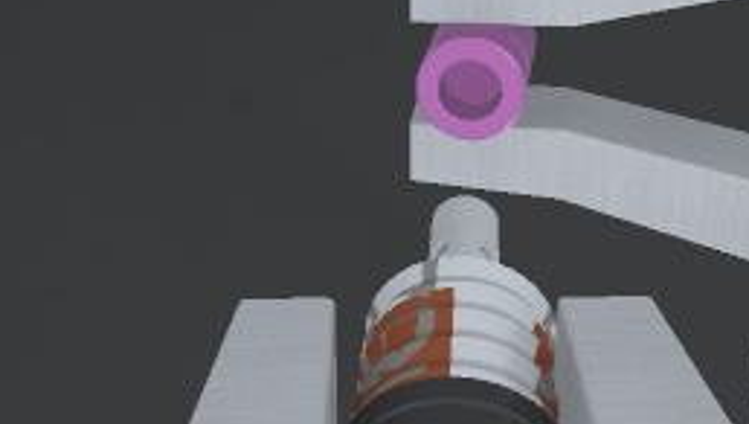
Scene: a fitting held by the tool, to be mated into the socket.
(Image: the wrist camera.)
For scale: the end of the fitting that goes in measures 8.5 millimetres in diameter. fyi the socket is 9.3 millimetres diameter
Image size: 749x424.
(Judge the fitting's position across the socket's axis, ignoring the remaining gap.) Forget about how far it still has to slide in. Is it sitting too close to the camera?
No

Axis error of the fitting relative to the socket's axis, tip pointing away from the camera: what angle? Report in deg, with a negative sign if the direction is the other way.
-3

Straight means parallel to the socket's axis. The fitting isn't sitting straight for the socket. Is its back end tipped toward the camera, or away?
Away

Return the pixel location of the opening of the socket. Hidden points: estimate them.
(469, 90)

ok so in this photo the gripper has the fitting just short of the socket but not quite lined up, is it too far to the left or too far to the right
too far to the right

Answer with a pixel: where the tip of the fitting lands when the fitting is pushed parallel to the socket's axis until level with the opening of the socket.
(484, 148)

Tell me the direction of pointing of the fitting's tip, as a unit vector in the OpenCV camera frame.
[0.09, -0.50, 0.86]

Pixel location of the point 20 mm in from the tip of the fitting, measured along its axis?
(461, 313)

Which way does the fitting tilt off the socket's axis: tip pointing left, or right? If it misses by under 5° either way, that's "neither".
Left

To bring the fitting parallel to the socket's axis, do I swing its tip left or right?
Right

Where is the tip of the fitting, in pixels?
(465, 223)
